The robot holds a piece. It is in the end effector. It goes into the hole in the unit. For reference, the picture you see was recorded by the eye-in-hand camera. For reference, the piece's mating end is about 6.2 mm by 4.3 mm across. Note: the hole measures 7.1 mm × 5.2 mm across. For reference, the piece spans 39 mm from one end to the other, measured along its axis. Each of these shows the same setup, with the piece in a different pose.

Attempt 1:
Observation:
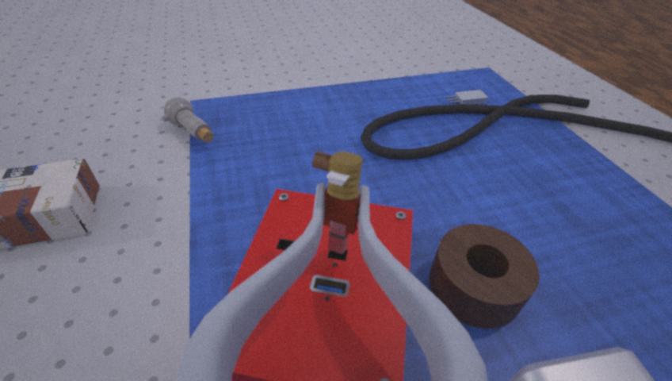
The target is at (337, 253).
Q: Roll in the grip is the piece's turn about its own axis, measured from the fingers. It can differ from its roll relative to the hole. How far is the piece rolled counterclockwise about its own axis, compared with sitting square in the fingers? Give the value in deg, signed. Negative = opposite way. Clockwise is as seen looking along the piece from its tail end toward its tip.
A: -21
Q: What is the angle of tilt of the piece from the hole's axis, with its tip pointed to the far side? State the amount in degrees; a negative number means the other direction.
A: -12
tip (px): (337, 248)

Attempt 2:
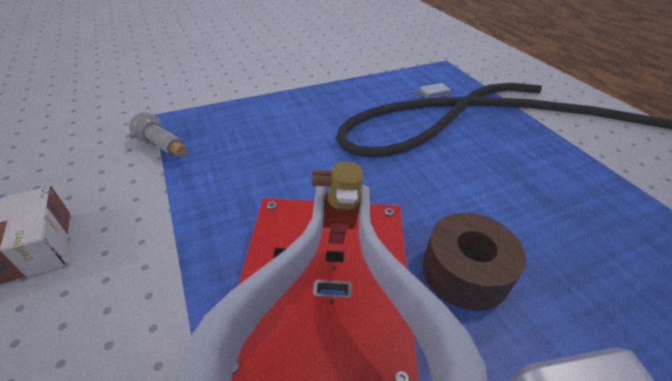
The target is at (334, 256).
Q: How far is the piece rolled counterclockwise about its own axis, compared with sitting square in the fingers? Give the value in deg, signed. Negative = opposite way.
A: 4
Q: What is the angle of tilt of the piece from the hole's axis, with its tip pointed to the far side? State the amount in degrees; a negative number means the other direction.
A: 5
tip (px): (335, 239)

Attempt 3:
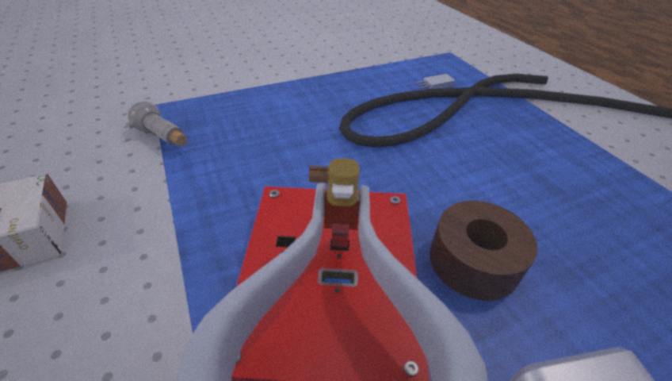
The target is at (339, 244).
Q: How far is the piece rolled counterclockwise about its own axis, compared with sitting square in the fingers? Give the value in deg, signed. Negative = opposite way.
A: 0
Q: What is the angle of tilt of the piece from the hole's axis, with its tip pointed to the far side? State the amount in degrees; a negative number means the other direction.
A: 0
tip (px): (339, 242)

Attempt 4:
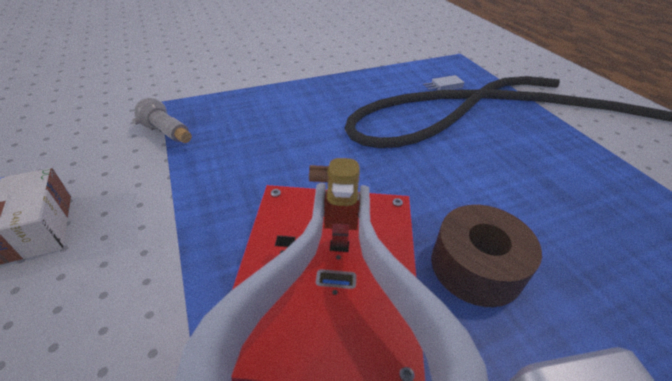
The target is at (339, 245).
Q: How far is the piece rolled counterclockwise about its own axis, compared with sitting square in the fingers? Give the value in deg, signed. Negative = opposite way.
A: 0
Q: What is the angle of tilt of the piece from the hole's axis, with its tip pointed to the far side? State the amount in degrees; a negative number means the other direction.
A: -1
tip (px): (339, 243)

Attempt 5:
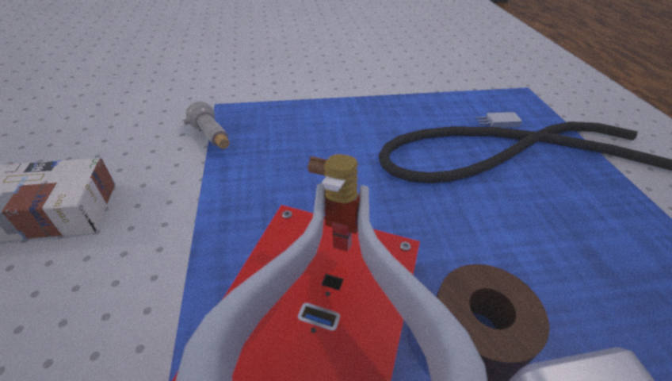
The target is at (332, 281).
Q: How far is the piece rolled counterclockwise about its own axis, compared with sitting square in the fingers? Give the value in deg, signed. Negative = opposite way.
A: -21
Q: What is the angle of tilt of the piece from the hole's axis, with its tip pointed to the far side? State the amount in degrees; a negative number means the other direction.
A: -6
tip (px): (342, 246)

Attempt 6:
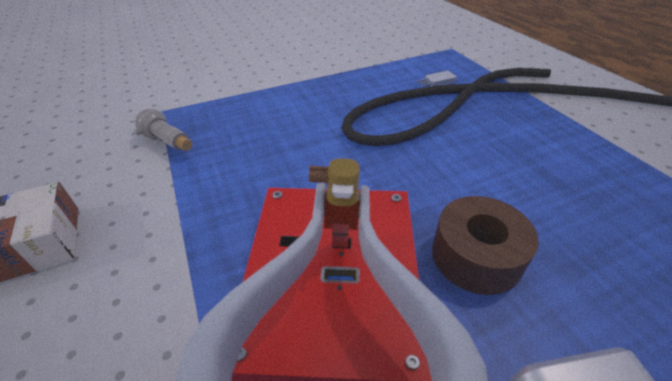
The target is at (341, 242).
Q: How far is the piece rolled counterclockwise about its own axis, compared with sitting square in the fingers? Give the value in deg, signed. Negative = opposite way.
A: 0
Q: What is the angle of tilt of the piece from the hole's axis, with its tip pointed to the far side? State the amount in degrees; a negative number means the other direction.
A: 0
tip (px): (339, 242)

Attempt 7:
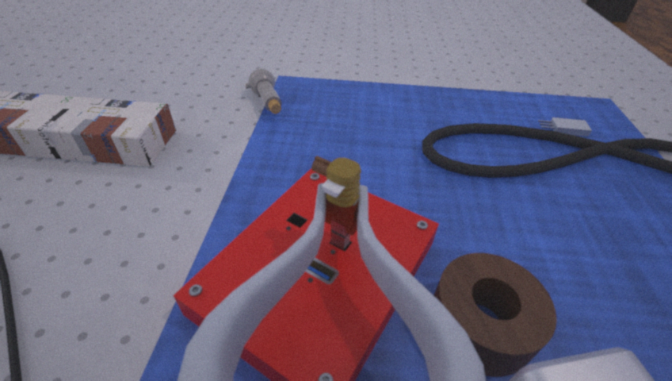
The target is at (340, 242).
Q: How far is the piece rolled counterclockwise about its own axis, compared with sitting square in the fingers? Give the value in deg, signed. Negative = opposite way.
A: -30
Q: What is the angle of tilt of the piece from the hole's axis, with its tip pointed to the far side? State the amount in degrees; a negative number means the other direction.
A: 0
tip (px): (340, 242)

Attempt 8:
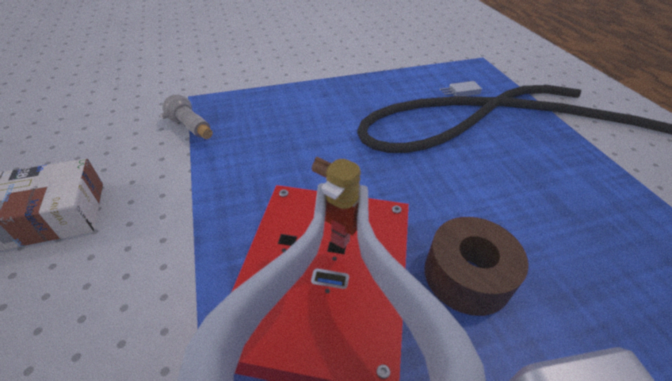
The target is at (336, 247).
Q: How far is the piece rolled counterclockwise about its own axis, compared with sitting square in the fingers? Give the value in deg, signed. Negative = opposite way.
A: -31
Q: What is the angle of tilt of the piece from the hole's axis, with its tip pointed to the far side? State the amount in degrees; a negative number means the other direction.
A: 0
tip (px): (340, 241)
